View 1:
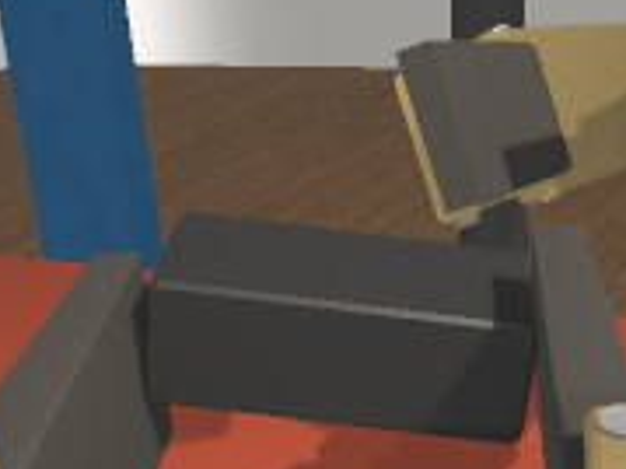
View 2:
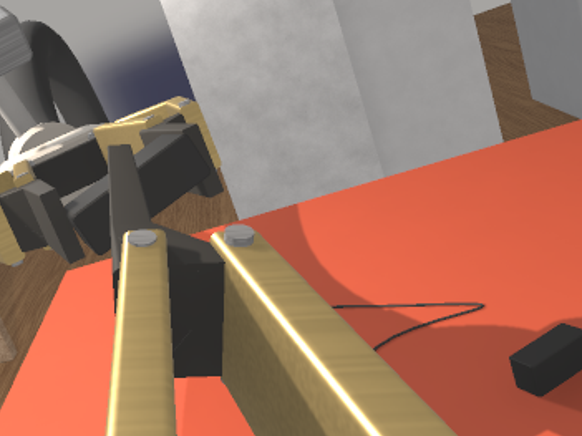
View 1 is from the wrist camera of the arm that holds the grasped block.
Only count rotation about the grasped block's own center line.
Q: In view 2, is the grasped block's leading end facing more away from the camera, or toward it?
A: toward

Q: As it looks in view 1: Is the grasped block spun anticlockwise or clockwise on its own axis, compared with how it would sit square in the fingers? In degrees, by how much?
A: 12° clockwise
